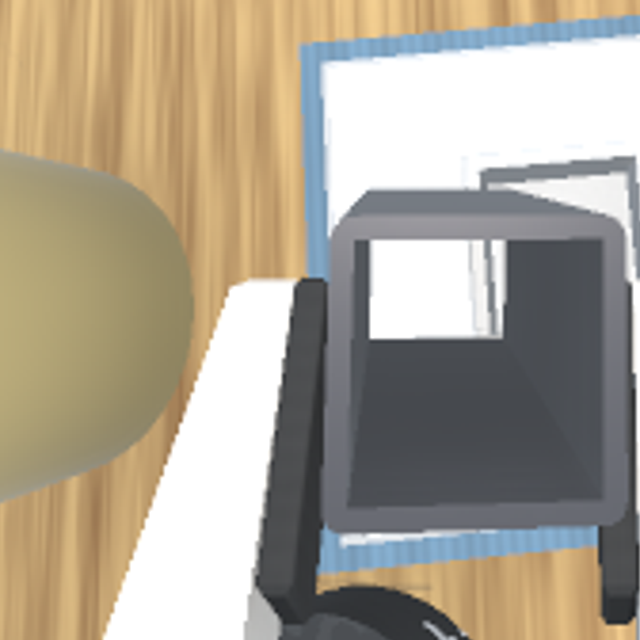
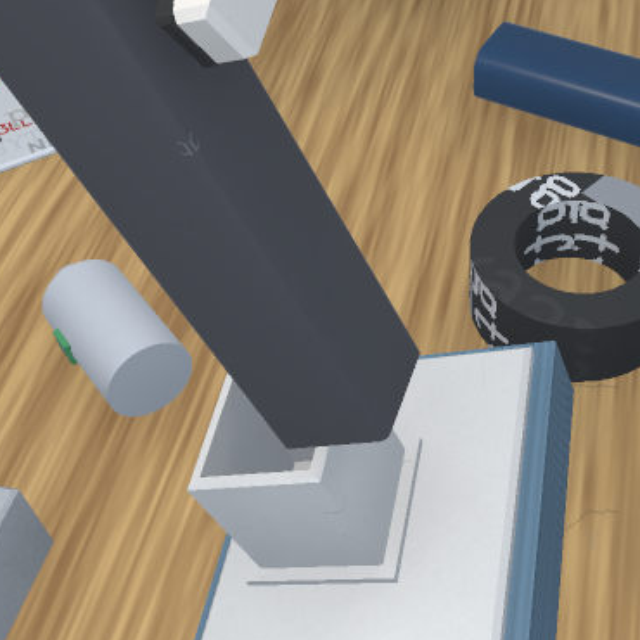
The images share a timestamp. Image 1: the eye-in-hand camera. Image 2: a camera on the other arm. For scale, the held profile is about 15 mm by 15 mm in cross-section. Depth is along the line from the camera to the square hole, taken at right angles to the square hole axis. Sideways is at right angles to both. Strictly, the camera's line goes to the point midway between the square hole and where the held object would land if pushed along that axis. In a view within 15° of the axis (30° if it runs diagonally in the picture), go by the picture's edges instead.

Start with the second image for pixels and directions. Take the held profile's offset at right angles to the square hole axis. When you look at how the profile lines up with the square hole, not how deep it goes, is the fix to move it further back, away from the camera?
Yes

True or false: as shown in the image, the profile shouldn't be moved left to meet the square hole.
False

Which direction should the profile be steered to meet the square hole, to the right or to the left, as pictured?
It should be steered to the left.

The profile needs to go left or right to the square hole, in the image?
Left

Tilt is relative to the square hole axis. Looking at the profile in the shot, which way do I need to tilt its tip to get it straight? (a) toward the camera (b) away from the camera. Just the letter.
b

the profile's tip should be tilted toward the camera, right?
no

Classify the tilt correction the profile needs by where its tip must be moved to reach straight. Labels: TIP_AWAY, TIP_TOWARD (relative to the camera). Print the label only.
TIP_AWAY

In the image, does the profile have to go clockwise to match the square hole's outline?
No.

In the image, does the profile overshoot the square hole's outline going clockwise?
Yes.

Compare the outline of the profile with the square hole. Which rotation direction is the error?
Clockwise
